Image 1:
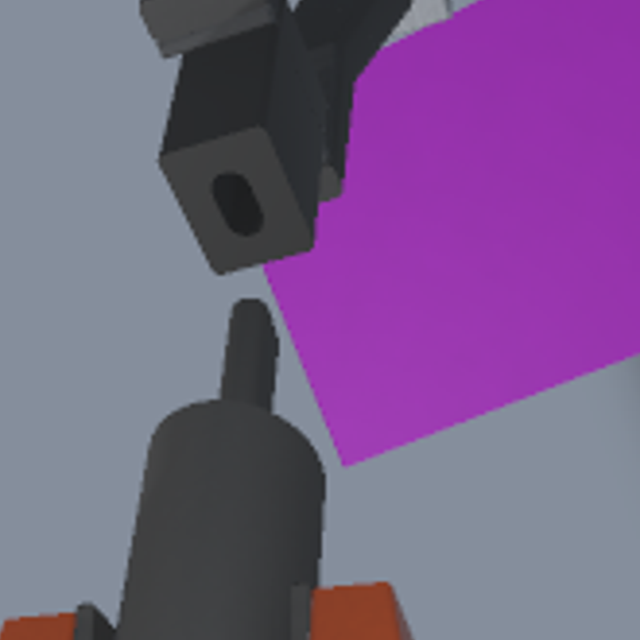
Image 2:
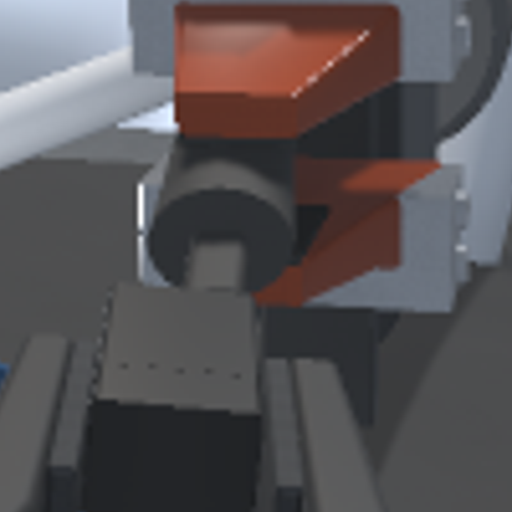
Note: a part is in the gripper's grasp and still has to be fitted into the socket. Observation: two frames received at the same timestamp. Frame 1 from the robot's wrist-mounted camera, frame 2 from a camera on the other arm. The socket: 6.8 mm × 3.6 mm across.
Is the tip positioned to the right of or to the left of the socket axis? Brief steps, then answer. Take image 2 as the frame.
Tip at [211, 302], socket at [178, 339]
Gap along the axis ≈ 13.3 mm
Pushed straight in, it lands at [211, 358]
Its miss has a component of 34.2 px to the right
Scale that way ≈ 10.79 px/mm
Offset = 34.2 / 10.79 = 3.2 mm
Final answer: right
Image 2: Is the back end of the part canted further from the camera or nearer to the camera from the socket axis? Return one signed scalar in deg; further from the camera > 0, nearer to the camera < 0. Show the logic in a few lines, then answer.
Tip at [211, 302]
50 mm back along its center line: [232, 153]
If it were straight, that would be at [210, 159]
The difference has a component of 7.5 px nearer to the camera
At about 7.13 px/mm, that's 7.5 / 7.13 = 1.1 mm
Its back end leans asin(1.1 / 50) = 1° that way, so its tip points further from the camera
Final answer: -1
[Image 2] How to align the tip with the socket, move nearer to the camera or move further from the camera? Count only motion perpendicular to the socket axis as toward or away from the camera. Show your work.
Image 2: tip at [211, 302], socket at [178, 339]
Image 1: tip at [255, 325], socket at [238, 204]
Let g be the gap along the axis, d the offset away from image 2's camera, and s the offset to the right in image 2
s ≈ 3.2 mm
In image 2 it looks 3.8 mm out along the axis: 0.4 g - 0.91 d + 0.03 s = 3.8
In image 1 it looks 9.4 mm out along the axis: 0.58 g - 0.35 d + 0.74 s = 9.4
Solving: g = 13.2 mm, d = 1.7 mm
Final answer: nearer
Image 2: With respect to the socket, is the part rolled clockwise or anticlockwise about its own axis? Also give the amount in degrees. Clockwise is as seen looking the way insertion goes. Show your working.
Across its tip, its midline runs from [179, 303] to [243, 302]
Matched to the socket, that would run from [180, 299] to [242, 306]
So it's rolled about 8° clockwise
Final answer: clockwise, 8°
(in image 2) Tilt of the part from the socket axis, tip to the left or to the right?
left
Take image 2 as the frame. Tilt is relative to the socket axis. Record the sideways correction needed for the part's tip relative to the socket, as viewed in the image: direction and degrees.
Right, 3°
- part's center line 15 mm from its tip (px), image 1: [239, 461]
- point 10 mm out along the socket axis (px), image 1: [227, 274]
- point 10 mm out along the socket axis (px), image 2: [179, 298]
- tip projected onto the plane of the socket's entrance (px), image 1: [268, 229]
